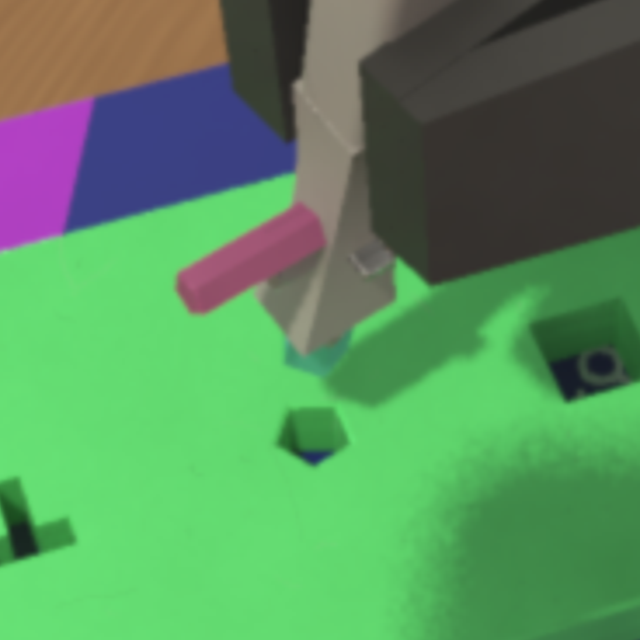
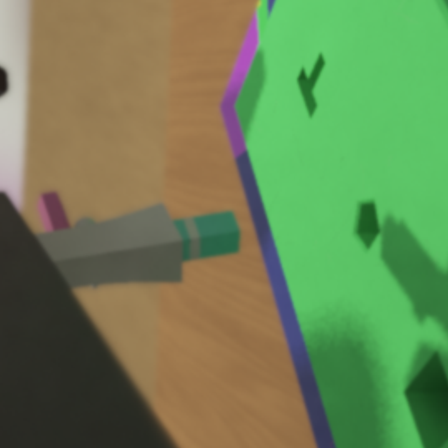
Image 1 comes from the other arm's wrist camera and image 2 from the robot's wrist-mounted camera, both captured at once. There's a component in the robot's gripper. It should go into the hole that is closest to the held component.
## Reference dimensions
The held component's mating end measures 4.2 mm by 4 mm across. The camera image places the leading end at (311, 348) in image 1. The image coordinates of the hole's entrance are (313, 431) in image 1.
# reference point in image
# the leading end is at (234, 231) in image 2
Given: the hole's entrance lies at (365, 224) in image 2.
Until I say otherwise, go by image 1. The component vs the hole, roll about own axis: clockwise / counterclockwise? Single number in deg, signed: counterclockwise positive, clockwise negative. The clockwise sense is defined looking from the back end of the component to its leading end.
18
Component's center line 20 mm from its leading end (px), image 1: (357, 165)

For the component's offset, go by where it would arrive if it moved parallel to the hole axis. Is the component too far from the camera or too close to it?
Too close to the camera, by 2.1 mm.

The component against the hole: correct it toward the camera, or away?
away
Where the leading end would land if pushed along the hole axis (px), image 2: (356, 231)
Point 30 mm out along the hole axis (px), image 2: (58, 224)

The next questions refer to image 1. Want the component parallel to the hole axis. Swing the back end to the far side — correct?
Yes
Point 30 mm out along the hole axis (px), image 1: (308, 127)
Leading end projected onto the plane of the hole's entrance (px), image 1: (313, 458)

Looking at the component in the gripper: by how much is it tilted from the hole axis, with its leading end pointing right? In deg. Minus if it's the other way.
-7
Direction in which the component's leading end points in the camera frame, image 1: [-0.17, 0.38, 0.91]
